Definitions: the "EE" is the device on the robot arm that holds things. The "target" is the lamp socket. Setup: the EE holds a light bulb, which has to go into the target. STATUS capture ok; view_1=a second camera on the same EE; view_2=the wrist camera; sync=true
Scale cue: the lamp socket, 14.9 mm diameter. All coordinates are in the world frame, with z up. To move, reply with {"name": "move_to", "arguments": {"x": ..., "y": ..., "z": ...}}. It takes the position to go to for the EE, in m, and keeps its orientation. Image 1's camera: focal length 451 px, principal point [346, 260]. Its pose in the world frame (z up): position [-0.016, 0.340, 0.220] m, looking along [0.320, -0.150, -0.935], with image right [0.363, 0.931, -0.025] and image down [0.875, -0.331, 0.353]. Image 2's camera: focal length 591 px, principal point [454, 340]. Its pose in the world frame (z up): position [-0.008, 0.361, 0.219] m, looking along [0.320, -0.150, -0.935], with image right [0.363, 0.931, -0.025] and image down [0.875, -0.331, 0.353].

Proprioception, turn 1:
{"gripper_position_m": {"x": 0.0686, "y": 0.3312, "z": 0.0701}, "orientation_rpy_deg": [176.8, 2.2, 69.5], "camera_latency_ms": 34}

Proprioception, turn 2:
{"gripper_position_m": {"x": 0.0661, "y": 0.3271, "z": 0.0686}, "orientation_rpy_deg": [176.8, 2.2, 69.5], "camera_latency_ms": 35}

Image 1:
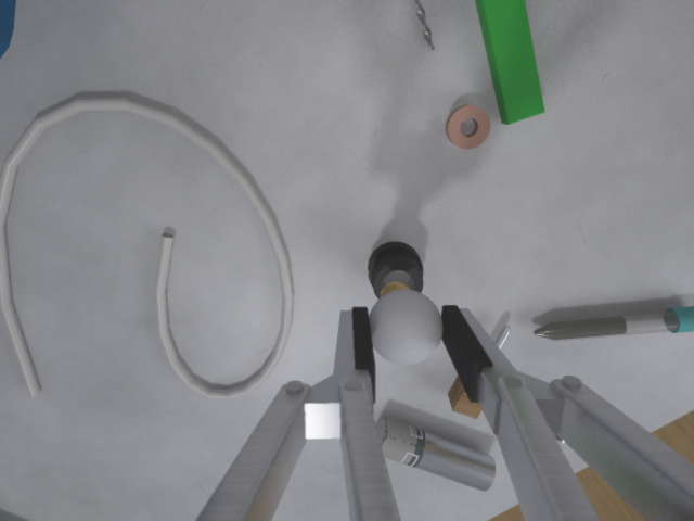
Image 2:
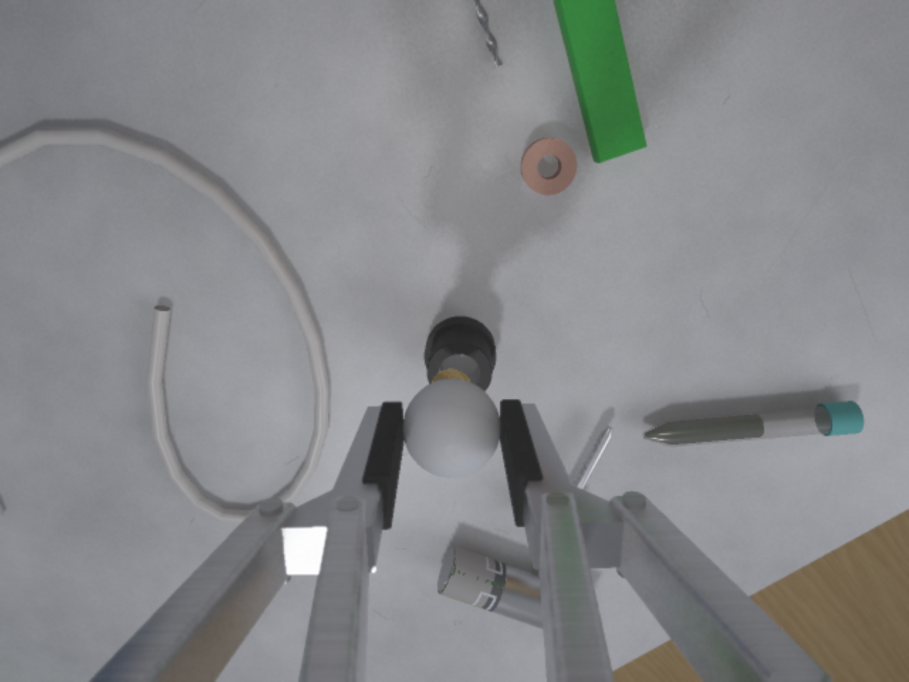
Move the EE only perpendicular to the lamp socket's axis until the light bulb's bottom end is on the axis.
{"name": "move_to", "arguments": {"x": 0.0687, "y": 0.3288, "z": 0.0686}}
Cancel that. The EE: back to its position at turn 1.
{"name": "move_to", "arguments": {"x": 0.0686, "y": 0.3312, "z": 0.0701}}
